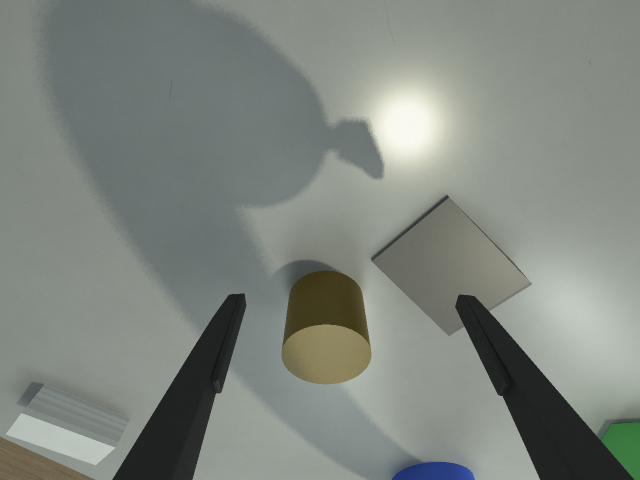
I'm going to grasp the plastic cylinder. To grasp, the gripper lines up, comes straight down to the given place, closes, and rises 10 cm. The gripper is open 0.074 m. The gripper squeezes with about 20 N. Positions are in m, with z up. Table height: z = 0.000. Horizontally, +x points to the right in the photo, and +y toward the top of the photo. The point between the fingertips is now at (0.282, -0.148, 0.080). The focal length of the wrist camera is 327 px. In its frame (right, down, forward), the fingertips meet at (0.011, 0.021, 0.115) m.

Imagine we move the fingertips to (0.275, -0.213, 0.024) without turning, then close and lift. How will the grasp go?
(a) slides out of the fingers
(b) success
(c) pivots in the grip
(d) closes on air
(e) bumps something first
b

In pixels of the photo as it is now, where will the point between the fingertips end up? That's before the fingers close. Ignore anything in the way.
(328, 317)
